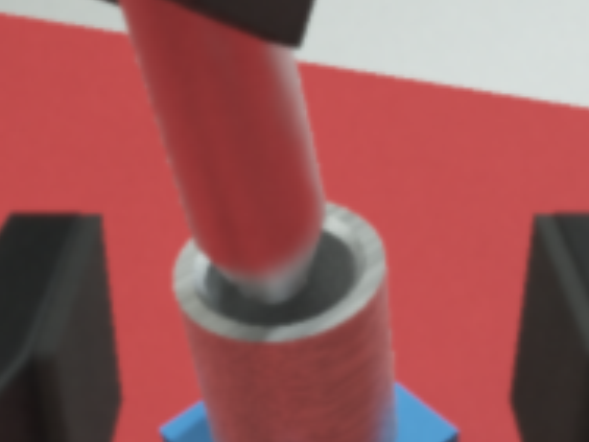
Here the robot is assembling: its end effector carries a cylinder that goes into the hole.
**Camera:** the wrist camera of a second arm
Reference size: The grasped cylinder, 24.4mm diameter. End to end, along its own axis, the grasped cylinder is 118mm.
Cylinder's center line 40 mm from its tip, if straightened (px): [243, 99]
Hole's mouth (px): [278, 264]
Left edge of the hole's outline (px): [202, 277]

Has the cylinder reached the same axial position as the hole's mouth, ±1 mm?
Yes
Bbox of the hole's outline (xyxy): [202, 215, 355, 318]
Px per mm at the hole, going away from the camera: 3.5

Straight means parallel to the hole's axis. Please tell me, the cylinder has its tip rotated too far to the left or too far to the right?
Too far to the right.

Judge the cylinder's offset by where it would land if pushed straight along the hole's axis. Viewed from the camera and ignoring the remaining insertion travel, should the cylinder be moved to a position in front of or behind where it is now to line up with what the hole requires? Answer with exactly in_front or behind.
behind

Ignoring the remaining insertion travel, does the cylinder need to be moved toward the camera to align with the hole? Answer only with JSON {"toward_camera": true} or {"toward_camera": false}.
{"toward_camera": false}
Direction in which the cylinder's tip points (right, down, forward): [0.18, 0.78, 0.59]

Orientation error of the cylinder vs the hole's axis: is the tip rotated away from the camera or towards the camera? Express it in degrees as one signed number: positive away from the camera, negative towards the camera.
-3
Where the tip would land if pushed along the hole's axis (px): [275, 284]
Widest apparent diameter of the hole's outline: 154 px
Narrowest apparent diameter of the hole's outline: 101 px
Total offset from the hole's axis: 5.6 mm
